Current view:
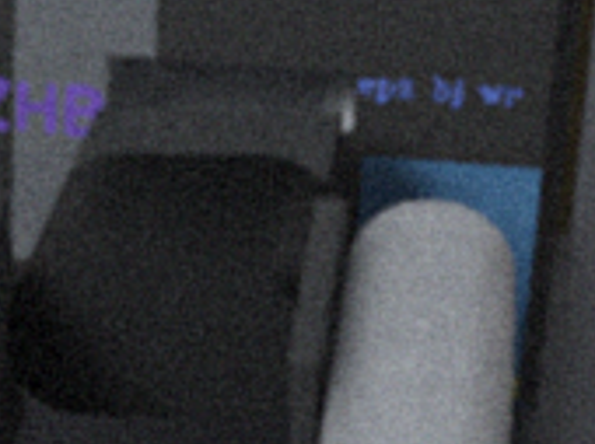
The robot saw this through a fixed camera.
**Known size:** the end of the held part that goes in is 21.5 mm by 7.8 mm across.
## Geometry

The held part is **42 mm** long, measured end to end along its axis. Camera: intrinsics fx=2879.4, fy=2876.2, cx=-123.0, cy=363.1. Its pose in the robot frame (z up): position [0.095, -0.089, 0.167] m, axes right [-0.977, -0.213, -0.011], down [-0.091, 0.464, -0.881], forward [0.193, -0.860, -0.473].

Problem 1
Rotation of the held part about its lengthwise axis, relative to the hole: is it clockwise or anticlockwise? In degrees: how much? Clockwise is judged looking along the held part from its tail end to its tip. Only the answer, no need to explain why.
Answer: anticlockwise, 4 deg
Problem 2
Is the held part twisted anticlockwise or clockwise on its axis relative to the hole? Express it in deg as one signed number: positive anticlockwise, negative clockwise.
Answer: 4
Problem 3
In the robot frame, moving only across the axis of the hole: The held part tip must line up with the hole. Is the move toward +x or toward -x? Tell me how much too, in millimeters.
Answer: 0.0 mm
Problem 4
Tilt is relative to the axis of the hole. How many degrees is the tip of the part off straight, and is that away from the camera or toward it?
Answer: 3°, away from the camera
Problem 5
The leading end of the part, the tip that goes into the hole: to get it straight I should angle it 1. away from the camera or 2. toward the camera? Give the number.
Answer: 2
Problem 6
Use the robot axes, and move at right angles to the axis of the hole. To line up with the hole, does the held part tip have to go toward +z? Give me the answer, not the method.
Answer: yes
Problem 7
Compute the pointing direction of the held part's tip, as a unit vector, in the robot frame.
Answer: [-0.01, -1.00, -0.06]
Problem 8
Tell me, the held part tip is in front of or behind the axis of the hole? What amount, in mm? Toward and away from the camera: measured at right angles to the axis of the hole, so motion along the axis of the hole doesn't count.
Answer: behind, 1.4 mm
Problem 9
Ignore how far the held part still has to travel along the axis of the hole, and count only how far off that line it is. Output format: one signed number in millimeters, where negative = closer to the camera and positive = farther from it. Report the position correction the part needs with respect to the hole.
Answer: -1.4
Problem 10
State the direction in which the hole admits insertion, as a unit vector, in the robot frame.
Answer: [0.00, -1.00, 0.00]
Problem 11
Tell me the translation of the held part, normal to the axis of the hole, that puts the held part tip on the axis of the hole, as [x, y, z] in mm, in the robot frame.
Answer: [0.0, 0.0, 1.4]
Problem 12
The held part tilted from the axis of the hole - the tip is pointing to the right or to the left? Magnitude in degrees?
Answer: right, 1 deg
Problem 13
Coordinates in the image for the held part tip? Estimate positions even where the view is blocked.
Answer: [219, 150]
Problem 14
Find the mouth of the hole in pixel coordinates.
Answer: [228, 107]
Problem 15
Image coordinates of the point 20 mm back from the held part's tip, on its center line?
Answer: [191, 234]
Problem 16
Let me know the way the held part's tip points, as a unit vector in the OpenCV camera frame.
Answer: [0.22, -0.41, 0.88]
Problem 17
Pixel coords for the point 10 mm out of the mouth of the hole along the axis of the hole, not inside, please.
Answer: [216, 151]
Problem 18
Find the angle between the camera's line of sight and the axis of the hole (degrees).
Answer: 24 deg
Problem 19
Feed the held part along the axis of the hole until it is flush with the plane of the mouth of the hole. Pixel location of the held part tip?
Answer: [227, 121]
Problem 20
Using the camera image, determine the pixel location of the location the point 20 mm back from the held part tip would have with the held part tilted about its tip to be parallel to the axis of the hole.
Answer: [192, 248]
